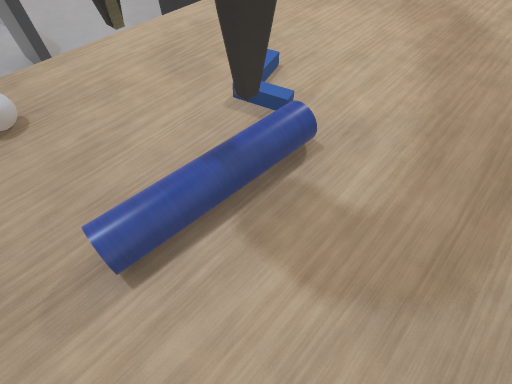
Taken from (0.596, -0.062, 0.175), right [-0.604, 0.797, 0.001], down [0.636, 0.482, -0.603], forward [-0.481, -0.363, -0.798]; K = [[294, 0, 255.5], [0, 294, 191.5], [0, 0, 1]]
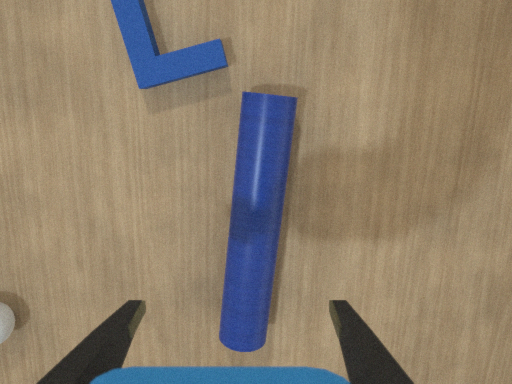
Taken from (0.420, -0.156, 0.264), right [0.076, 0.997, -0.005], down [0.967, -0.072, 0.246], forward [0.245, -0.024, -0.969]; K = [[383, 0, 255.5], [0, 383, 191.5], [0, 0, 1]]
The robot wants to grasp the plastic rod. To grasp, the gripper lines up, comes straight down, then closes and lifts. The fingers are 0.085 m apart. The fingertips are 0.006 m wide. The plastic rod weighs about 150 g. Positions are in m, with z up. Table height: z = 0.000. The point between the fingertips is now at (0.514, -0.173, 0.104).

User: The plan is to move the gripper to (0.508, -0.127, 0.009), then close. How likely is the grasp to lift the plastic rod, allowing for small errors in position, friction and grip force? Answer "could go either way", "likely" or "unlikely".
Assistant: unlikely
